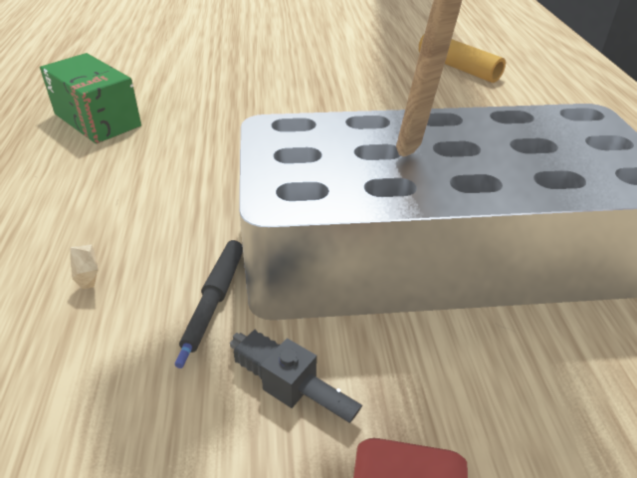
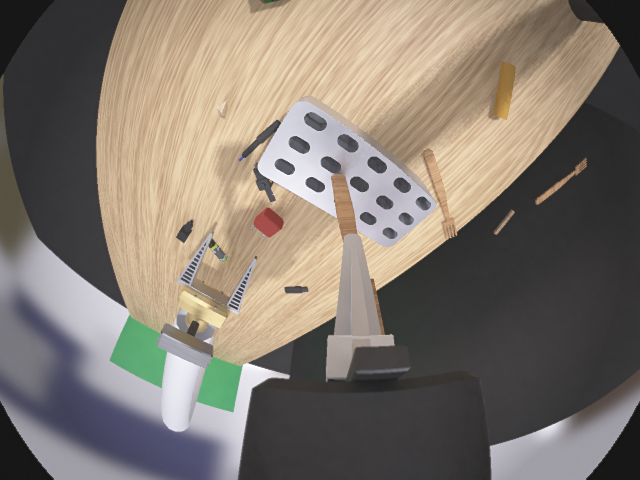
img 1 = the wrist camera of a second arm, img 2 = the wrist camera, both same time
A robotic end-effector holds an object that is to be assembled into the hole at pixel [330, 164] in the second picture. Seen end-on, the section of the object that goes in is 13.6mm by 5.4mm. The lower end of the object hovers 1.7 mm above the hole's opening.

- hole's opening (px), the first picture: [378, 152]
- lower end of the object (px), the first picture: [406, 152]
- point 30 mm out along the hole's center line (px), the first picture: [384, 85]
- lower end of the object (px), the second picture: [337, 175]
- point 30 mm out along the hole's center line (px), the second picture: [330, 179]
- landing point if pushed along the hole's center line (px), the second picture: [337, 174]
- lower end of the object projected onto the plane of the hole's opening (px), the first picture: [406, 156]
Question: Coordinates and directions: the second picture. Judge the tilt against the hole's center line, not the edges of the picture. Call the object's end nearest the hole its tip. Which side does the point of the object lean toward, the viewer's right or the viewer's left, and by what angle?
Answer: The viewer's left, 5.3°
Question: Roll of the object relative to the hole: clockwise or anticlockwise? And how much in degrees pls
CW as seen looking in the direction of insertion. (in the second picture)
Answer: 36.3° anticlockwise
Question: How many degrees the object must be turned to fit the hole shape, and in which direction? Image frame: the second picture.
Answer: 36.3° clockwise
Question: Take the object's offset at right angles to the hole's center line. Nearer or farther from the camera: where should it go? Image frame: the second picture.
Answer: nearer
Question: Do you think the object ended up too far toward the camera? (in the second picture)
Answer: No
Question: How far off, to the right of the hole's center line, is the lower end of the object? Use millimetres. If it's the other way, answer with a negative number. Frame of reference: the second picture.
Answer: +6.6
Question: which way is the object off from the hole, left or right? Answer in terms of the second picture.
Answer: right
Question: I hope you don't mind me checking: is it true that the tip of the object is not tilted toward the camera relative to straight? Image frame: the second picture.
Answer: No
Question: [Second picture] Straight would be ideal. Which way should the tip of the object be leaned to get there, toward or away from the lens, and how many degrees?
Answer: Away from the lens, 3.9°
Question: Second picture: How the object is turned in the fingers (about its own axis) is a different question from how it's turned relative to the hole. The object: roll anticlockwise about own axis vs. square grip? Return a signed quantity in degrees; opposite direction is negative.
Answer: +0.2
